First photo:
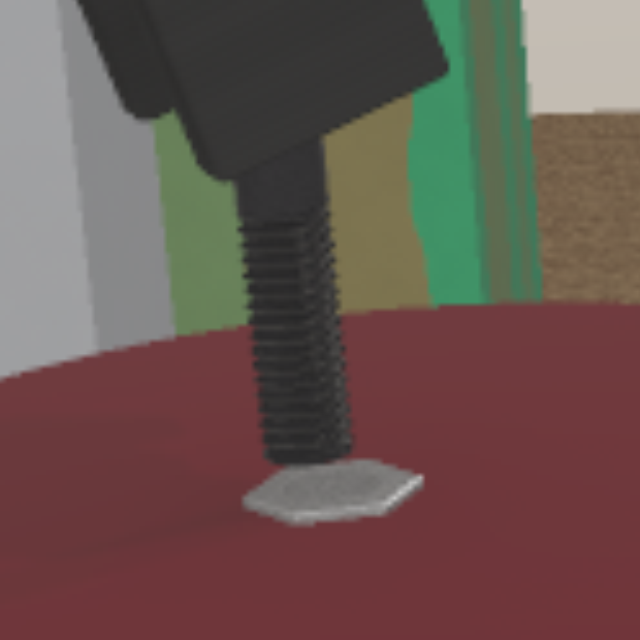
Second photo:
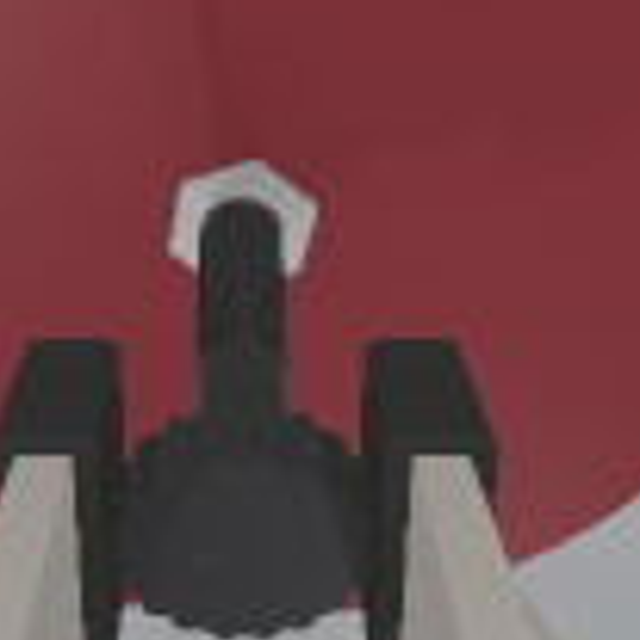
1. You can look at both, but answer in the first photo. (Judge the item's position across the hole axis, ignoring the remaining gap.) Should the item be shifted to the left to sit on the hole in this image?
No

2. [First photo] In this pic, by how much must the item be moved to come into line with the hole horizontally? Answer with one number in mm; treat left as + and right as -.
-2.1 mm

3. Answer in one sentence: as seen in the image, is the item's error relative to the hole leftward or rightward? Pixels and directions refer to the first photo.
Its error is leftward.
